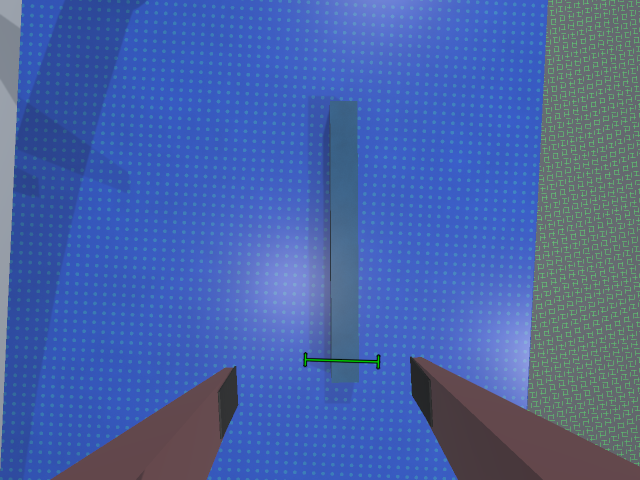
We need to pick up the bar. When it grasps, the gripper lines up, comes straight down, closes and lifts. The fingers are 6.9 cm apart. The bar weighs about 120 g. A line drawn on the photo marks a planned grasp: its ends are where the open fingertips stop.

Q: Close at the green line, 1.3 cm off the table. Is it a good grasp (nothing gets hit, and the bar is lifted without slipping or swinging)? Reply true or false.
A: true
